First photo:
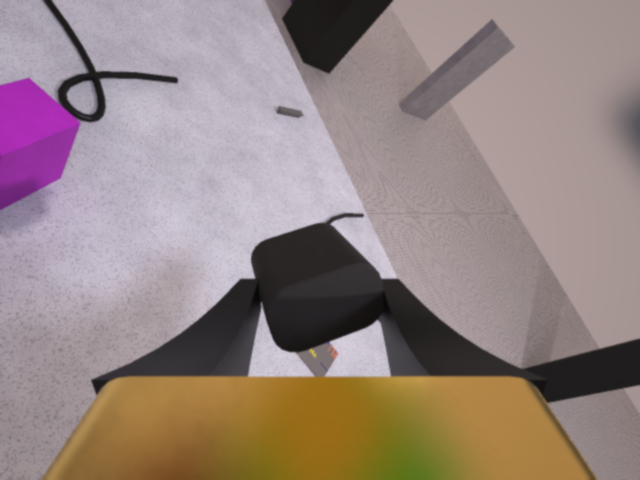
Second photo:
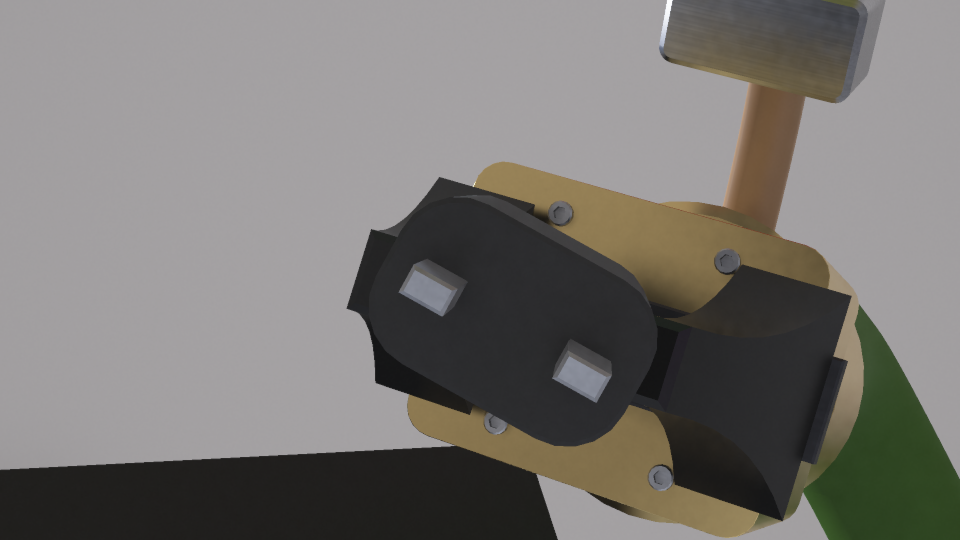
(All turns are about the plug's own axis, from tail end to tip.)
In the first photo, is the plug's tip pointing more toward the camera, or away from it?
Away
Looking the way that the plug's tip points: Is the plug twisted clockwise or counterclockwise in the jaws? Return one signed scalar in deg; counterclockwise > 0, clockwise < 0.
13
